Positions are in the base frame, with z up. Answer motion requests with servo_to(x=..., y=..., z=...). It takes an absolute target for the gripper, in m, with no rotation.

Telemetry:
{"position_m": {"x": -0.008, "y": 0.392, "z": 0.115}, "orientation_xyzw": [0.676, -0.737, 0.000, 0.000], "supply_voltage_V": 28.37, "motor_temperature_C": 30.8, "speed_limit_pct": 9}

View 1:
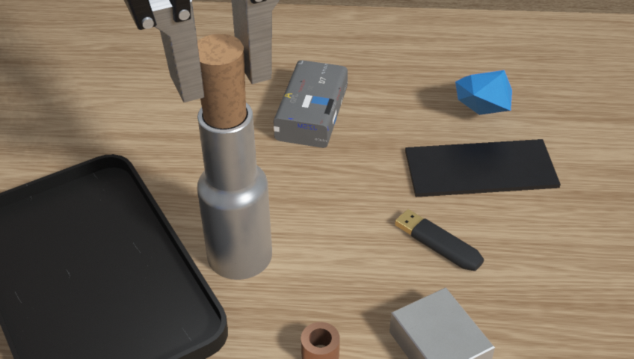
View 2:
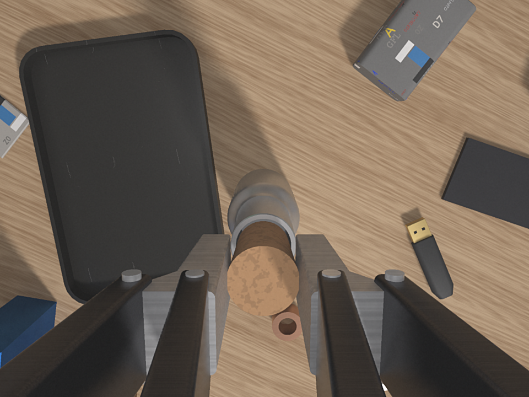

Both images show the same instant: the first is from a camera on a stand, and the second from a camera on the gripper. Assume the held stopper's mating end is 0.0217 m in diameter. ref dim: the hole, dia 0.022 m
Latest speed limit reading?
9%
